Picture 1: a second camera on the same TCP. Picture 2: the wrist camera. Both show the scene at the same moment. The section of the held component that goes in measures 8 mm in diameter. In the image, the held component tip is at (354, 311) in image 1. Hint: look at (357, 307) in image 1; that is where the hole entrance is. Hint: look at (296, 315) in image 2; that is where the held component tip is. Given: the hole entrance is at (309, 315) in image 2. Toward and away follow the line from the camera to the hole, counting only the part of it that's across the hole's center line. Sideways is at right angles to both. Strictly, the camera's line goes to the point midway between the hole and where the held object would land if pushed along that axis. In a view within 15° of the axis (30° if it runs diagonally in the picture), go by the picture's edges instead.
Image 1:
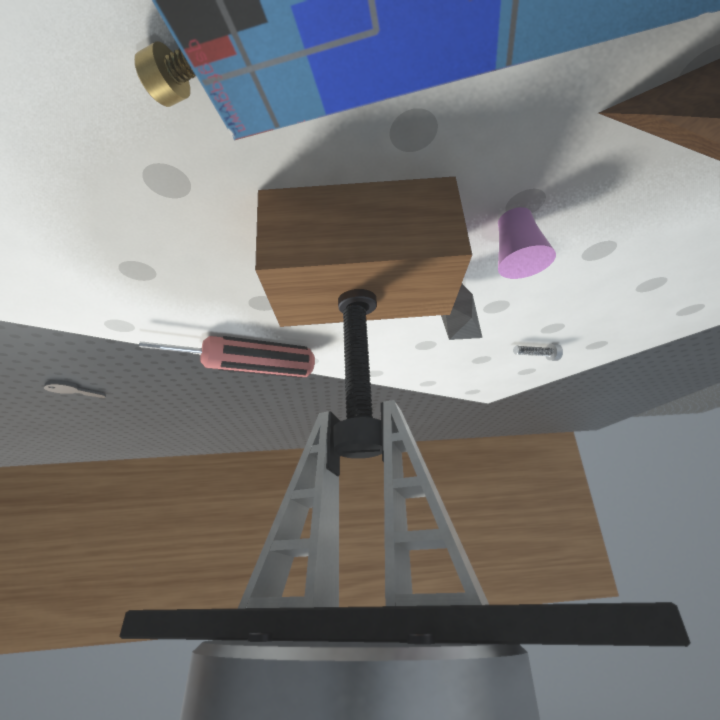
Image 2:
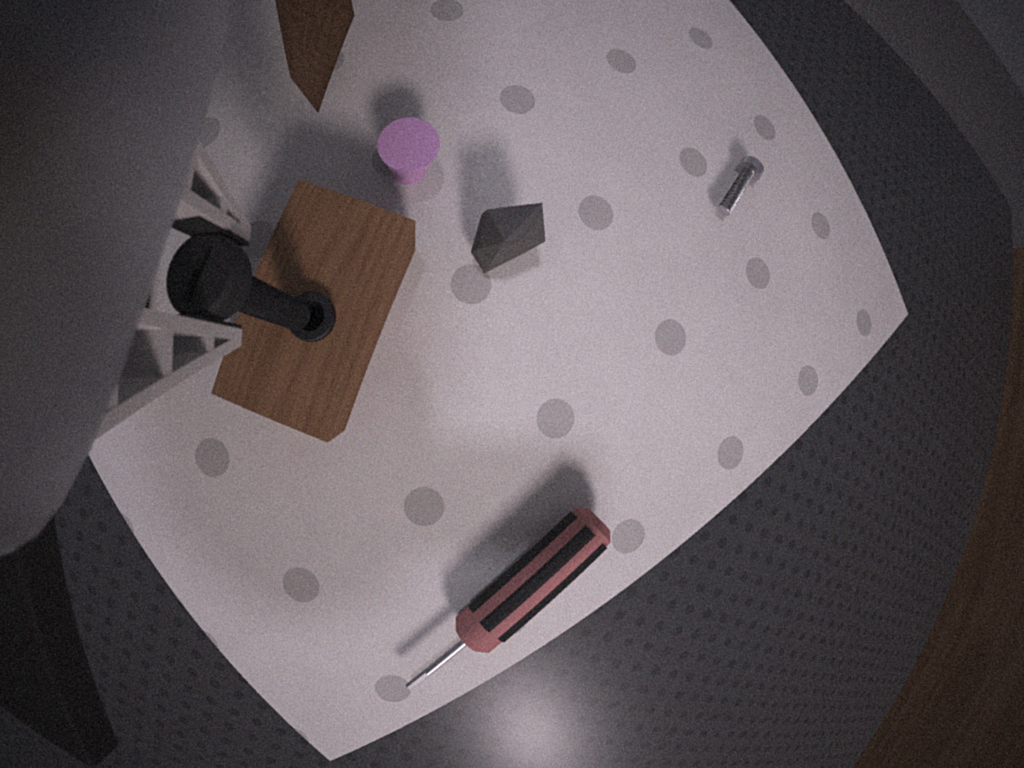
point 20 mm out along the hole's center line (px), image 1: (362, 360)
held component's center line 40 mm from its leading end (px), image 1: (359, 423)
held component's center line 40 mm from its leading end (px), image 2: (220, 283)
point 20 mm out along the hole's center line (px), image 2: (290, 304)
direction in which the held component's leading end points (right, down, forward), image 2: [-0.06, 0.02, 1.00]
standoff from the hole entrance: 2.9 mm
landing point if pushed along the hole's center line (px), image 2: (299, 316)
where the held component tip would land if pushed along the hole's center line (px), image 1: (353, 304)
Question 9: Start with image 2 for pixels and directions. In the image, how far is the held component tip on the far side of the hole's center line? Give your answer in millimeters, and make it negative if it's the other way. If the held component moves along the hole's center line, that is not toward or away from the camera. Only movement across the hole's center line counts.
+2.4
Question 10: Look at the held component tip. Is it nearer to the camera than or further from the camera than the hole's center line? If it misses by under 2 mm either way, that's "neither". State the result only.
further
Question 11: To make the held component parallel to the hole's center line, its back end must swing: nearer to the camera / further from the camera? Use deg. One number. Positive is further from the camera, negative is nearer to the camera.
-7
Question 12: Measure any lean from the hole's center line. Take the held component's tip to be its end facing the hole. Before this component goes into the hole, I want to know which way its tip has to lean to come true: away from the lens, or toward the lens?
Away from the lens
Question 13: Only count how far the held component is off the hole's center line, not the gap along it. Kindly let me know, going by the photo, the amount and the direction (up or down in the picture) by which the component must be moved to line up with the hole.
Up, 1.6 mm
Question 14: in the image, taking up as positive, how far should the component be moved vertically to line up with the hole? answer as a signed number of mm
+1.6 mm
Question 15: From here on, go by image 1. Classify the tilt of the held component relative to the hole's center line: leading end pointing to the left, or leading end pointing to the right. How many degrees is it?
right, 1°
